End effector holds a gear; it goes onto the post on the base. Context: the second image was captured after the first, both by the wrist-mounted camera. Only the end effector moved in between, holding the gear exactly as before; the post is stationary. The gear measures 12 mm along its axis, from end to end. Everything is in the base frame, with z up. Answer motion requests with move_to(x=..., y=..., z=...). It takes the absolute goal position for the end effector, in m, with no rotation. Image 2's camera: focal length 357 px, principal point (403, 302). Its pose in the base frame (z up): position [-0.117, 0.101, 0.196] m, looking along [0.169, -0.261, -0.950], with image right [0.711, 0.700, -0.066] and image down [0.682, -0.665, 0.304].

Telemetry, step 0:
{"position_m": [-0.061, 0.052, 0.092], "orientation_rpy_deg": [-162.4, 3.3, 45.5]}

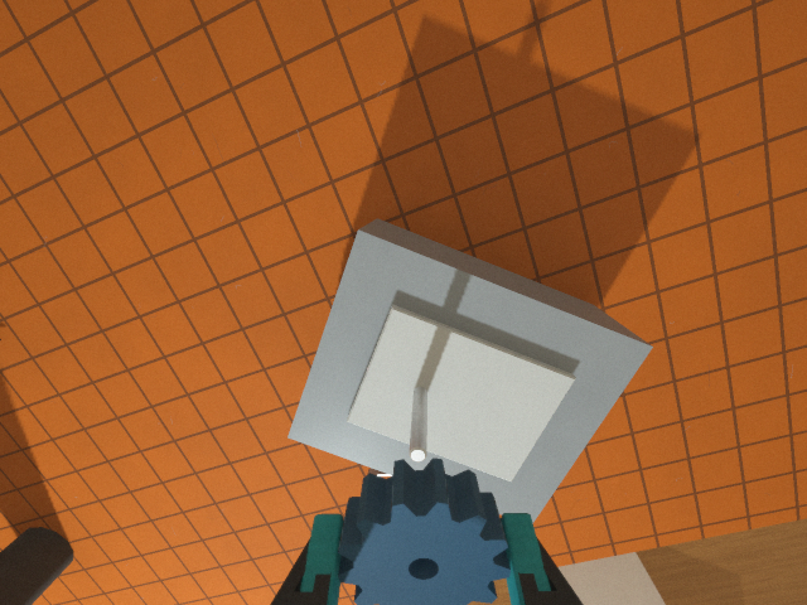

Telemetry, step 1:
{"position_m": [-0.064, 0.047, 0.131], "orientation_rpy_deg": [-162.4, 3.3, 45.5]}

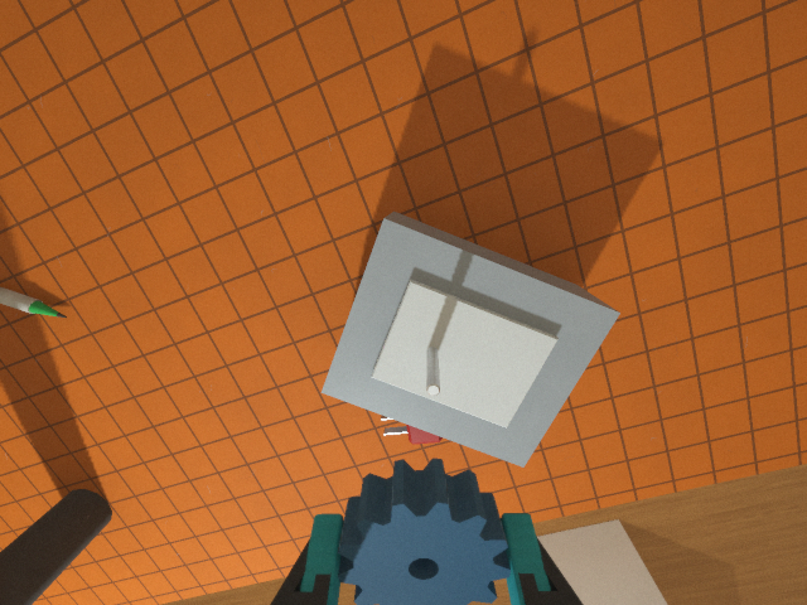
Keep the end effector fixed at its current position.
move_to(x=-0.064, y=0.047, z=0.131)
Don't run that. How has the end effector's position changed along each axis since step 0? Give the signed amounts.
[-0.003, -0.005, 0.039]
